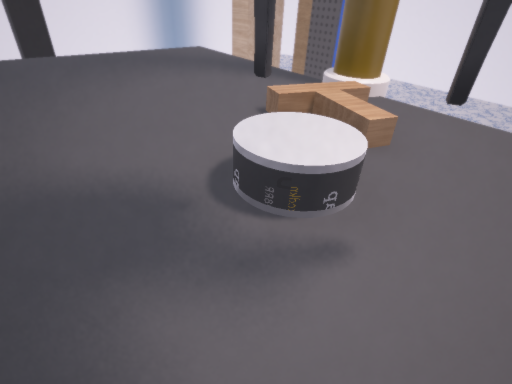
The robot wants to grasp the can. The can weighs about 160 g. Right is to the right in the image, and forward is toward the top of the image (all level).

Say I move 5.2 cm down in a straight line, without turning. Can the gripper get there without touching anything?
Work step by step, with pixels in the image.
Path of the gripper's tip: [349, 88] to [329, 186]
Height above the table: 7.6 cm to 2.4 cm
After 4.1 cm, a finger hits the can at [260, 155].
Answer: No
